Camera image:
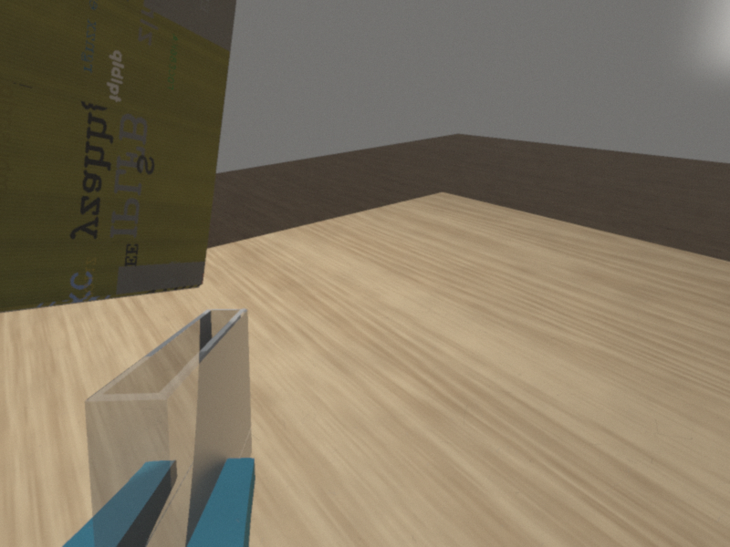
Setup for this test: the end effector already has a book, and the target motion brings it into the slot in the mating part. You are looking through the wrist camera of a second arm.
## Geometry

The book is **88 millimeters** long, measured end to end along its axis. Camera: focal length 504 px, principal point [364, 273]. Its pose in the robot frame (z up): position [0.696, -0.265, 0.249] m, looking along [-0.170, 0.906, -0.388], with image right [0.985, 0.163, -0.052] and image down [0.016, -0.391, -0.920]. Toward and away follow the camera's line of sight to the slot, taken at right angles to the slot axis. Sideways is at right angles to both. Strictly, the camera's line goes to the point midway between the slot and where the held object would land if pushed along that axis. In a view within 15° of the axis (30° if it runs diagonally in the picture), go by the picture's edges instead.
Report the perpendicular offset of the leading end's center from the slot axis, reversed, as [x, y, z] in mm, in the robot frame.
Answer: [23.7, 1.6, -0.5]
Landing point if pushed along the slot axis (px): [84, 336]
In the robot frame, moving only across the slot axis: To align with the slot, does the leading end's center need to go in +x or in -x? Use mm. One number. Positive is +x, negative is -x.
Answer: 24
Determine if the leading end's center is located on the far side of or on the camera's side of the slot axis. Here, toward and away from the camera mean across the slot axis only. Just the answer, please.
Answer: Far side
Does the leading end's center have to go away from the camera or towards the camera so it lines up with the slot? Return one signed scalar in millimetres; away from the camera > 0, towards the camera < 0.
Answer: -12
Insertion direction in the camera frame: [0.00, 0.99, 0.11]
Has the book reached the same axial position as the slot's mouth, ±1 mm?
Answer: No
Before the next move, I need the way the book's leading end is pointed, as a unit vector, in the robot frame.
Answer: [-0.17, -0.28, -0.94]
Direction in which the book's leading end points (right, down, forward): [-0.16, 0.98, 0.14]
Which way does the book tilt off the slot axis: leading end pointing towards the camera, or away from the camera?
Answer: Away
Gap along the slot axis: 8 mm
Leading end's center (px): [82, 298]
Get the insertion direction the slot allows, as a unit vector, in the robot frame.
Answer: [0.00, -0.29, -0.96]
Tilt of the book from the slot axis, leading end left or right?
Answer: Left
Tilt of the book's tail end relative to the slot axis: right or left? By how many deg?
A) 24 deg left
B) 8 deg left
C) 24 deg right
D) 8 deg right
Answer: D
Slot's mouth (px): [192, 338]
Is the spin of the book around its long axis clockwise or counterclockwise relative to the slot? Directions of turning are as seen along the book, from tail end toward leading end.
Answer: Clockwise
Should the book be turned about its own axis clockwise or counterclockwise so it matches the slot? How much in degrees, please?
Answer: Counterclockwise, 28 deg
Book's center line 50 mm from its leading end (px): [103, 50]
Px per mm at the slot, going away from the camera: 1.2
